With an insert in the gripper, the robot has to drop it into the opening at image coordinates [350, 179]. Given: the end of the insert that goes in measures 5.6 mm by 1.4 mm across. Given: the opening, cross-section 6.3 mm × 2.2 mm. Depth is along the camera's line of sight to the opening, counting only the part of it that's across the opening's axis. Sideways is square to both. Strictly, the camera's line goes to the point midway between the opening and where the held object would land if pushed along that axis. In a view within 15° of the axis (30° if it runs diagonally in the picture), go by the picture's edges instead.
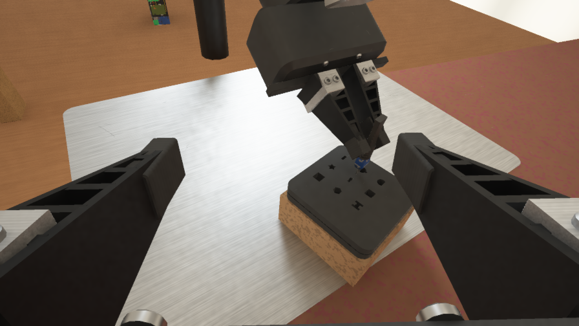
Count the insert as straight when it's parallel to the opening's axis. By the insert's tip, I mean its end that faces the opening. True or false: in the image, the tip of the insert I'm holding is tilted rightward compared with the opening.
False

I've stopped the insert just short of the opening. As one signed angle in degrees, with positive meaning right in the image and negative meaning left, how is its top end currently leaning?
3°

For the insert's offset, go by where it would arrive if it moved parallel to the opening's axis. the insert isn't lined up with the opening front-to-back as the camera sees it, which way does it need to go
forward, toward the camera

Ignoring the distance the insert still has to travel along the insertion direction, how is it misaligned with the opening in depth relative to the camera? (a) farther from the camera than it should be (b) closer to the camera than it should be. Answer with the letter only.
a

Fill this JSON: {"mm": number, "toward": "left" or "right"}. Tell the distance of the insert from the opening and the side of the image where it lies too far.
{"mm": 3.9, "toward": "right"}
